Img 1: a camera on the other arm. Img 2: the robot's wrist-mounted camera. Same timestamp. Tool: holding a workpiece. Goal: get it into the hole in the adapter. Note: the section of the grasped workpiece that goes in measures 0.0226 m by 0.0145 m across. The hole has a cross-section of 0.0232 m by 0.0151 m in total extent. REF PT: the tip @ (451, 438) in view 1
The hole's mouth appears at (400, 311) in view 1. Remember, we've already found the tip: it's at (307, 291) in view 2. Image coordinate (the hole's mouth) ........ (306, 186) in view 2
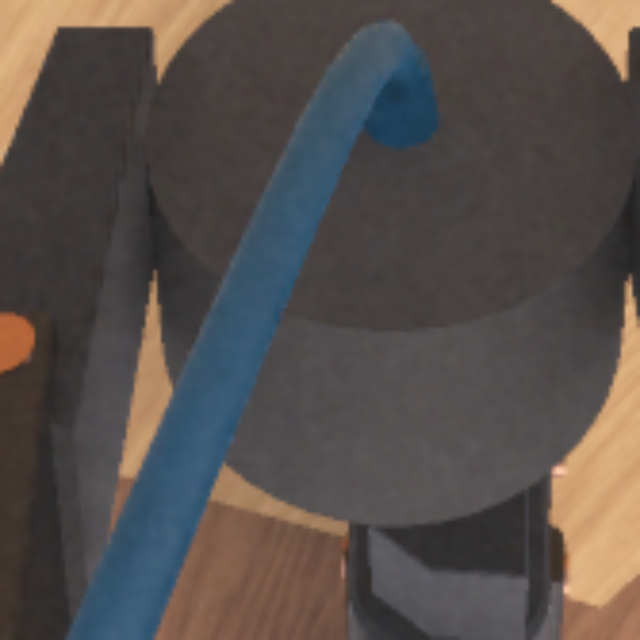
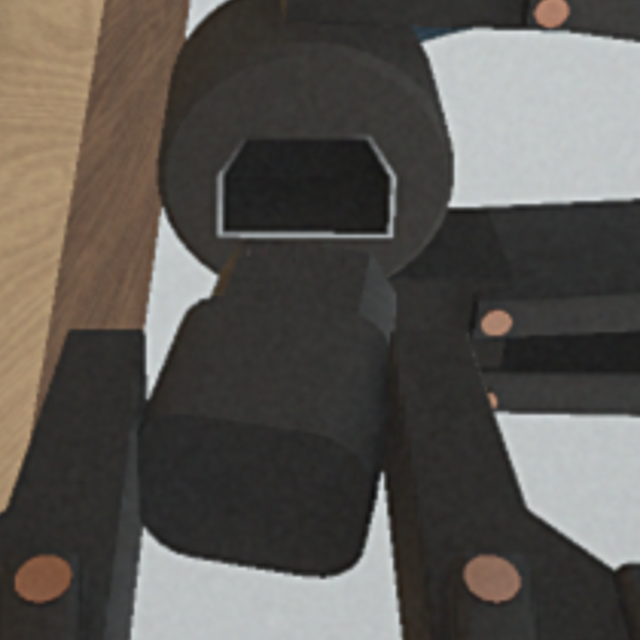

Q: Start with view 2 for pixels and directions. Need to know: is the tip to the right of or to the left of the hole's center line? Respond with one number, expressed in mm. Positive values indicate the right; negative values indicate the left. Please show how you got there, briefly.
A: Tip at (307, 291), hole at (306, 186)
Gap along the axis ≈ 16.8 mm
Pushed straight in, it lands at (303, 216)
Its miss has a component of 4.6 px to the left
Scale that way ≈ 7.25 px/mm
Offset = 4.6 / 7.25 = 0.6 mm
Final answer: -0.6
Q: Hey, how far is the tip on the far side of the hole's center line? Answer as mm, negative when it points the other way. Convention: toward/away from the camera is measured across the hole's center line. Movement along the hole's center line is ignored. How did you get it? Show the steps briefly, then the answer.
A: View 2: tip at (307, 291), hole at (306, 186)
View 1: tip at (451, 438), hole at (400, 311)
Let g be the gap along the axis, d the offset away from view 2's camera, and s the offset to the right in view 2
s ≈ -0.6 mm
In view 2 it looks 13.0 mm out along the axis: 0.54 g + 0.84 d = 13.0
In view 1 it looks 4.8 mm across the axis (right is positive): 0.99 d - 0.12 s = 4.8
Solving: g = 16.6 mm, d = 4.8 mm
Final answer: 4.8
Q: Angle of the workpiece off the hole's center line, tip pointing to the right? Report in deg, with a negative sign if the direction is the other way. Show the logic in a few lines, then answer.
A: Tip at (307, 291)
30 mm back along its center line: (257, 467)
If it were straight, that would be at (315, 470)
The difference has a component of 57.2 px to the left
At about 9.58 px/mm, that's 57.2 / 9.58 = 6.0 mm
Its back end leans asin(6.0 / 30) = 12° that way, so its tip points to the right
Final answer: 12
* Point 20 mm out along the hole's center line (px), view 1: (400, 461)
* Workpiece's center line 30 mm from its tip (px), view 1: (450, 574)
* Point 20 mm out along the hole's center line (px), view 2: (311, 275)
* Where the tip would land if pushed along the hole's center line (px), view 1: (453, 311)
